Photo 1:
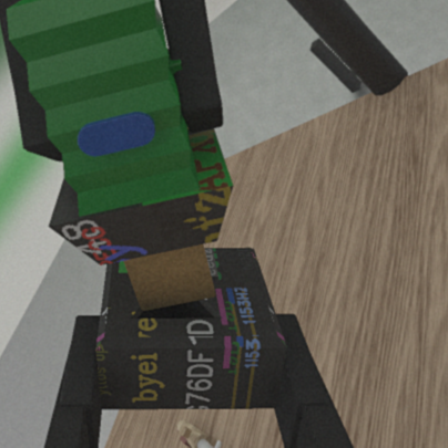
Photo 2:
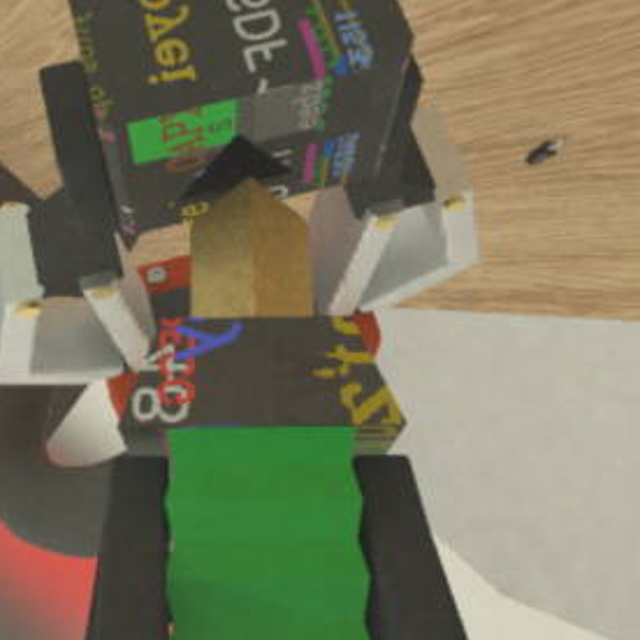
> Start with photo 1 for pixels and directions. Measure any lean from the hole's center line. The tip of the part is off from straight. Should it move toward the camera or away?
toward
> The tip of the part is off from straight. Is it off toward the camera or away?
away
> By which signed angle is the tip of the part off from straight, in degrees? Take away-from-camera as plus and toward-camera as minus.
+2°
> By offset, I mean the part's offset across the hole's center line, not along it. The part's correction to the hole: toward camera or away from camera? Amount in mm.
Away from camera, 1.6 mm.
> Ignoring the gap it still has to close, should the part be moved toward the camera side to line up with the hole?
No
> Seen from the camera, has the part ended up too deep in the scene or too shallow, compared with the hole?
Too shallow
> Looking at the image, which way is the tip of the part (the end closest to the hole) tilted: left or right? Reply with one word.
right
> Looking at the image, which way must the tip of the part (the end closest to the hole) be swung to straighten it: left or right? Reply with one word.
left
